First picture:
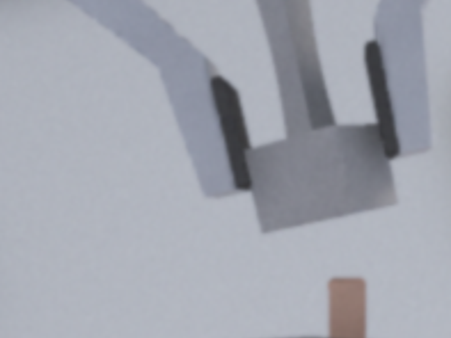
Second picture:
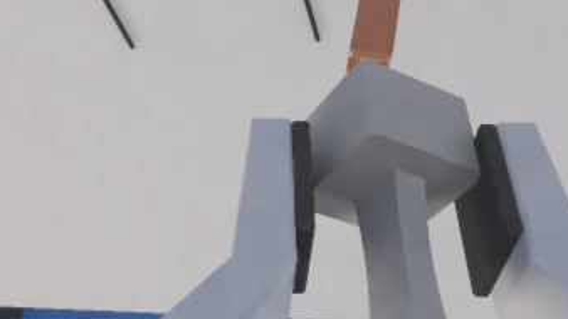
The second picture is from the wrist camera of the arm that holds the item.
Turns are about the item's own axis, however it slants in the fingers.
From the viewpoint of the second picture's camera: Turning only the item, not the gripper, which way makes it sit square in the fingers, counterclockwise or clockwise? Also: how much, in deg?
counterclockwise, 27°

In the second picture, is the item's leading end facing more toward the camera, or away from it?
away
